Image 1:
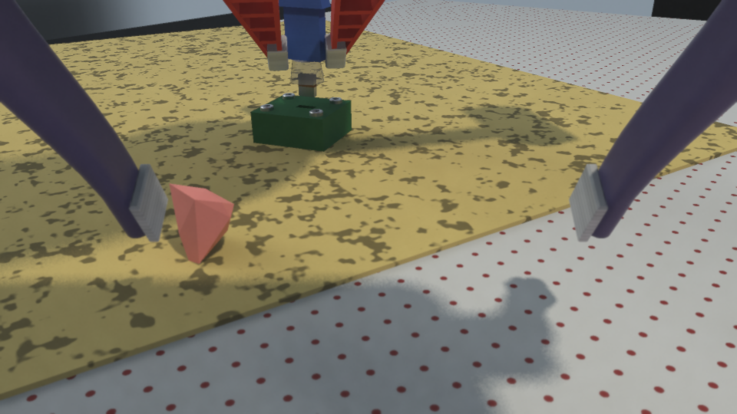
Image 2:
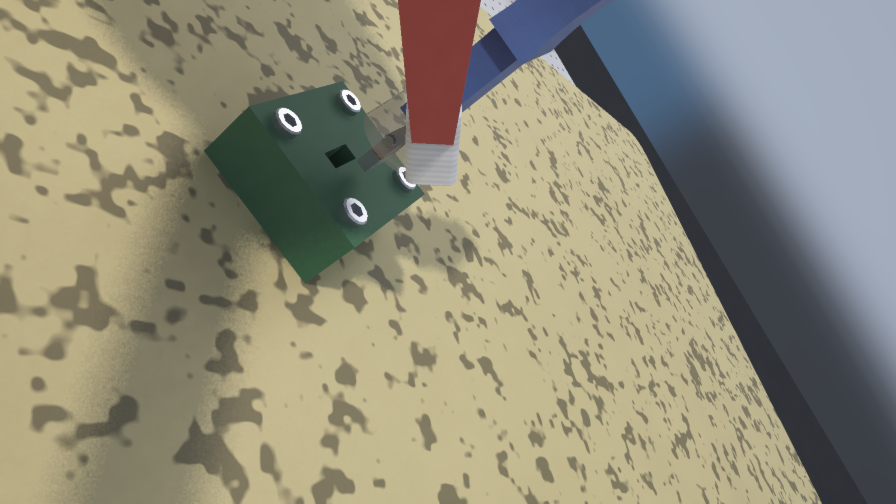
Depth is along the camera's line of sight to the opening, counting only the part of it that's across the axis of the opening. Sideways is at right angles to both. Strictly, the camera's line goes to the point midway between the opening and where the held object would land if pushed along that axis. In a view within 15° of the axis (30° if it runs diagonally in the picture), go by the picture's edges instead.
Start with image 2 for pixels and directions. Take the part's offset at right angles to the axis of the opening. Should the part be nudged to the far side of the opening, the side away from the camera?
No
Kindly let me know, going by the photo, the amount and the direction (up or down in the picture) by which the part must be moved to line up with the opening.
Up, 4.6 mm
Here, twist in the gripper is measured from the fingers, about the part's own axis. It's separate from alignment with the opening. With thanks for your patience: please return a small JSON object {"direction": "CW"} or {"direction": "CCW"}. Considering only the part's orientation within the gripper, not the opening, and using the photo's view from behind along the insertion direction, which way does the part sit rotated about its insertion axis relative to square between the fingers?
{"direction": "CW"}
